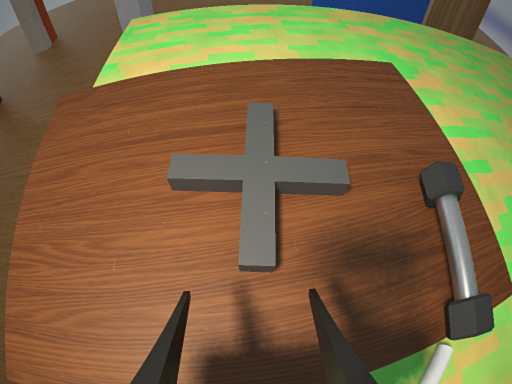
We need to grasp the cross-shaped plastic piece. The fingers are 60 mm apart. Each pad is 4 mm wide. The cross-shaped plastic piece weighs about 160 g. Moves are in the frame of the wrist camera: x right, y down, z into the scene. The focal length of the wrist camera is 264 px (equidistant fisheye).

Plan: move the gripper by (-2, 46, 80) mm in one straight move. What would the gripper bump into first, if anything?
The table

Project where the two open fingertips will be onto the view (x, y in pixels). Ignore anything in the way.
(213, 308) and (285, 307)

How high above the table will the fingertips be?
-15 mm
